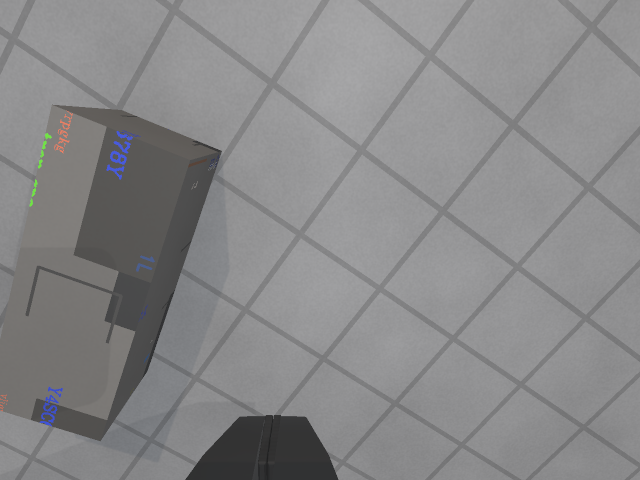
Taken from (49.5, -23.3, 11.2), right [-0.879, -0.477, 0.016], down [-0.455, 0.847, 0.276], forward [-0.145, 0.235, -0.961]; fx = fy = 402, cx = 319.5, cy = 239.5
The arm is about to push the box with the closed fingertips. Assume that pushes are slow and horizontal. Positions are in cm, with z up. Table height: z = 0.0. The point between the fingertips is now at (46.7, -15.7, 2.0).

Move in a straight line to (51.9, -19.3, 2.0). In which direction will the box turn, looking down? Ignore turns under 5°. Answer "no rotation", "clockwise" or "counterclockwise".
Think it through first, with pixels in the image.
The push goes from (273, 425) to (143, 228).
In the image, it goes mostly up.
The center of mass is at (111, 270). Projected to the push's height, it's at (101, 277).
The push's line passes right of the center of mass.
Pushing up, right of the center of mass, turns it counterclockwise.
Answer: counterclockwise

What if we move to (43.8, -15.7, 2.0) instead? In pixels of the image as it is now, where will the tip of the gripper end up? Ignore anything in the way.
(362, 463)

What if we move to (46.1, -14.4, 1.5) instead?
(272, 455)

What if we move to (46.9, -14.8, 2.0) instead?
(250, 446)
